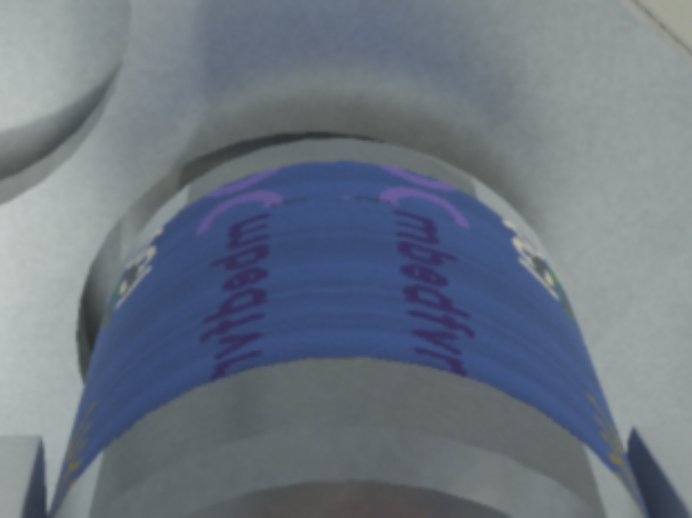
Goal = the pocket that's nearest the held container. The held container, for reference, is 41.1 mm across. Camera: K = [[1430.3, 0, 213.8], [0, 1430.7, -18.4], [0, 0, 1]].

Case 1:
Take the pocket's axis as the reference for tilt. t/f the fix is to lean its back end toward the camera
false
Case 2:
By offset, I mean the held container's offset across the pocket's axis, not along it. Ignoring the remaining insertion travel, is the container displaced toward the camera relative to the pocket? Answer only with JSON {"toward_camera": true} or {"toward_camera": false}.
{"toward_camera": true}
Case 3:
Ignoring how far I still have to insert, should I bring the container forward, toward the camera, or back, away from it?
I should bring it back.
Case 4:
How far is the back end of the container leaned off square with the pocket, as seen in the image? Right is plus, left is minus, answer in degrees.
-2°
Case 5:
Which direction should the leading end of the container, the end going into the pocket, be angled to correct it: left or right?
left
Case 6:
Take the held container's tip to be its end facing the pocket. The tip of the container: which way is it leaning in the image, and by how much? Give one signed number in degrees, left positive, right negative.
-2°
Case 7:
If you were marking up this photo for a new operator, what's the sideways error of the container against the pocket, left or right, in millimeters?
Right, 2 mm
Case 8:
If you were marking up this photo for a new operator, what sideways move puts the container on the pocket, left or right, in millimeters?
Left, 2 mm
